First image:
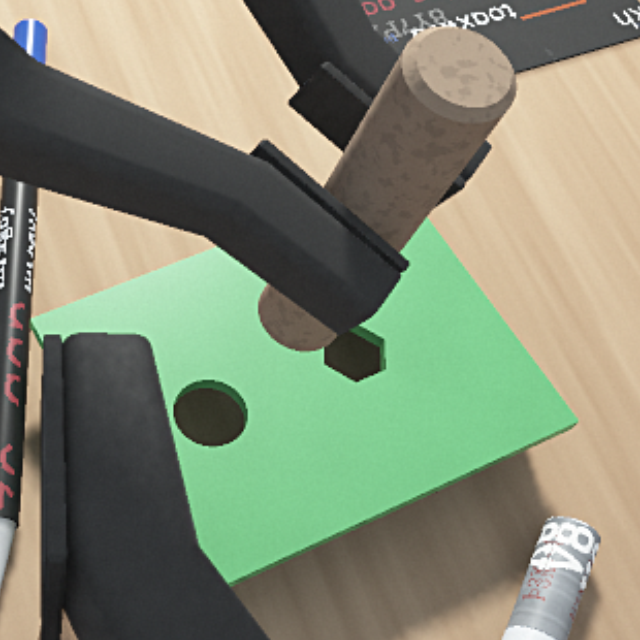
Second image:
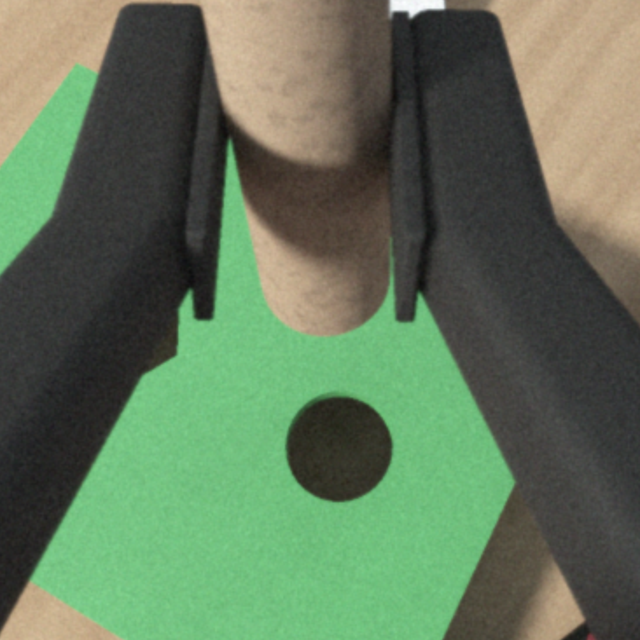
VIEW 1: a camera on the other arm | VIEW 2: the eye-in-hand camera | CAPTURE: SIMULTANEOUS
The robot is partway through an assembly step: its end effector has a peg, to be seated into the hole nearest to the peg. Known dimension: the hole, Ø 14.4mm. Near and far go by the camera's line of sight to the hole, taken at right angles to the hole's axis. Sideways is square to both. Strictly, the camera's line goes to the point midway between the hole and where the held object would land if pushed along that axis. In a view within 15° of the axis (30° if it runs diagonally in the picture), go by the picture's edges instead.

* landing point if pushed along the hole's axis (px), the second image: (340, 376)

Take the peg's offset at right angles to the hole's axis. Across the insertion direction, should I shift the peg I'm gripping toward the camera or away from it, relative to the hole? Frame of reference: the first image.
I should shift it away from the camera.

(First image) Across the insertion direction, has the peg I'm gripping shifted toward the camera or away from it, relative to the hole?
It has shifted toward the camera.
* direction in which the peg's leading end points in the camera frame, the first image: [-0.13, 0.40, 0.91]
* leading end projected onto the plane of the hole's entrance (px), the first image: (250, 439)
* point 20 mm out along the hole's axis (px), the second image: (333, 415)

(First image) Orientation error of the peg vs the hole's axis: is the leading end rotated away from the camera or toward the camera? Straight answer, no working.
away

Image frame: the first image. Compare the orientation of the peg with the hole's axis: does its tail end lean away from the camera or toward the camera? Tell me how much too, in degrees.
2 degrees toward
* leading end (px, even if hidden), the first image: (297, 316)
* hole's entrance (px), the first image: (210, 412)
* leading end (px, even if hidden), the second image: (326, 280)
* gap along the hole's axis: 44 mm
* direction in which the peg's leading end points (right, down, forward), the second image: [0.02, 0.56, 0.83]

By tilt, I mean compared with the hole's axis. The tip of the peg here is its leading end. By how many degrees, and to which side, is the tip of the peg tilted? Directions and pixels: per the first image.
7° to the left

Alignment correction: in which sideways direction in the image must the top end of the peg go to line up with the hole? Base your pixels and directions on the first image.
Left
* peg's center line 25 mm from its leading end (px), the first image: (352, 233)
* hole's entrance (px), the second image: (339, 445)

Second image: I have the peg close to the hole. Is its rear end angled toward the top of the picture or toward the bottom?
Top
